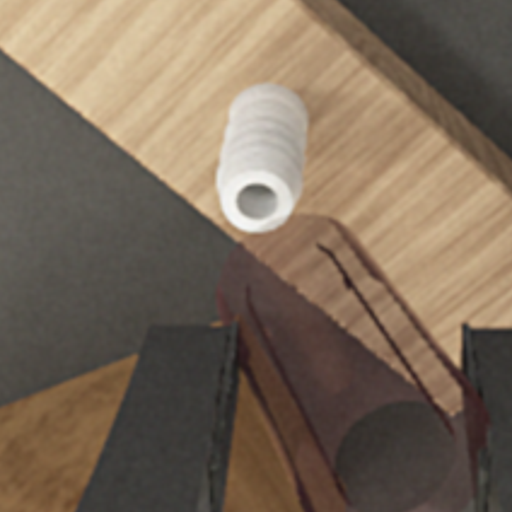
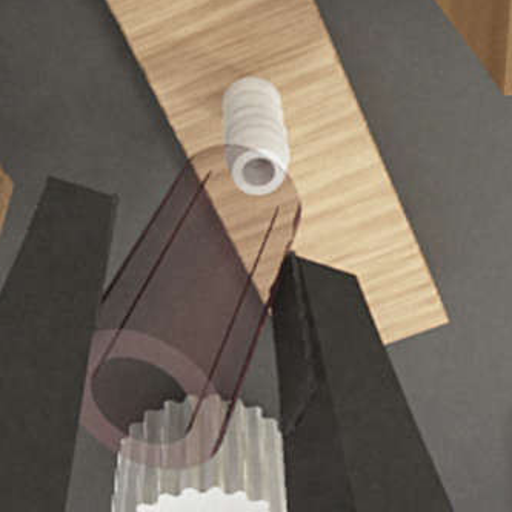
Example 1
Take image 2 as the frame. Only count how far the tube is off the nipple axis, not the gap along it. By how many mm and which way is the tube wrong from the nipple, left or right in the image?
2.6 mm left
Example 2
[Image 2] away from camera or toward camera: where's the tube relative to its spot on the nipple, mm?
toward camera, 4.1 mm
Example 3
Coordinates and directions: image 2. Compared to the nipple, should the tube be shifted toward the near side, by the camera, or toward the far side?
Toward the far side, 4.1 mm.
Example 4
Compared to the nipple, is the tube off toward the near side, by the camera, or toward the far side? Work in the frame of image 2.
Toward the near side, 4.1 mm.
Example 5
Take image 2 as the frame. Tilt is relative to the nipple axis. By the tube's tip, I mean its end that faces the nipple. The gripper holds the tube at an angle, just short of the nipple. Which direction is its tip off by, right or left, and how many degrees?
Right, 19 degrees
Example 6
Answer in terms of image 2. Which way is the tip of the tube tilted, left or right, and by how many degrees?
Right, 19 degrees
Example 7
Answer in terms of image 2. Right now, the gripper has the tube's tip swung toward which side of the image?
Right
